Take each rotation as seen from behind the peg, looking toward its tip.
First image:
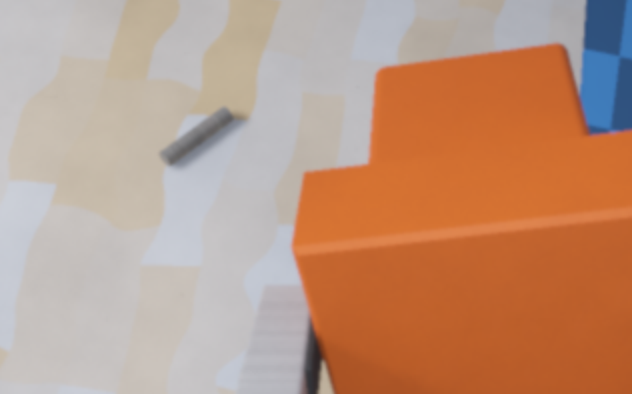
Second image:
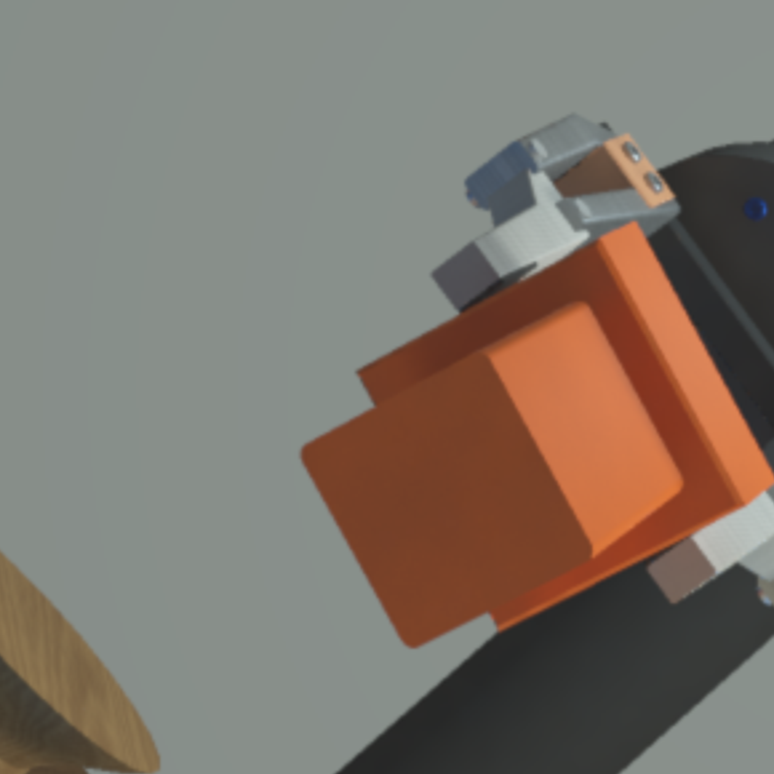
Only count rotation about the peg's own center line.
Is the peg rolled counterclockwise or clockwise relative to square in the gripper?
counterclockwise
